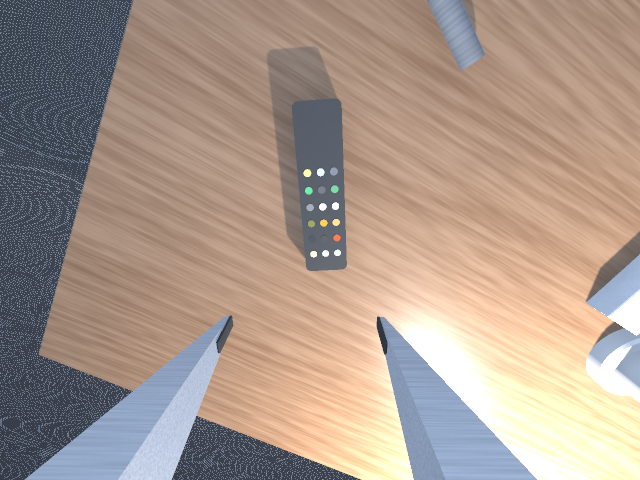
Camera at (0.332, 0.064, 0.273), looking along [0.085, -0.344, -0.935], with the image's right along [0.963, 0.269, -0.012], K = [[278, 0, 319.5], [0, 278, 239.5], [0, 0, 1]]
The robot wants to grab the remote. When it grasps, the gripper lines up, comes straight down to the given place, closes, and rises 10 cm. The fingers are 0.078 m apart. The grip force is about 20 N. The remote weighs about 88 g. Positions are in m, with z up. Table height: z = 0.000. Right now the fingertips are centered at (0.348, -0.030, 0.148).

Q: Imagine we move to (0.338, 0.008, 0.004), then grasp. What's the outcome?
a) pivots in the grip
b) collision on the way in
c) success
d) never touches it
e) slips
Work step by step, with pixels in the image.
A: Open fingertips: (273, 194) and (353, 194)
Their height above the table: 0.004 m
Way in: clear.
The fingers overlap it by 0.013 m from their tips.
Width at the pads: 0.041 m
Once gripped, the pads press on it head-on.
Weight: about 88 g
Center of mass: (322, 192), 0.003 m horizontally from the middle of where it's gripped
The pads can hold that.
Answer: c

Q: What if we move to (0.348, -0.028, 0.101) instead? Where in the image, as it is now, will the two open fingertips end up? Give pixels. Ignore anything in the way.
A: (253, 276) and (365, 276)

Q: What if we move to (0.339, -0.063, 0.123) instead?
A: (222, 333) and (339, 334)
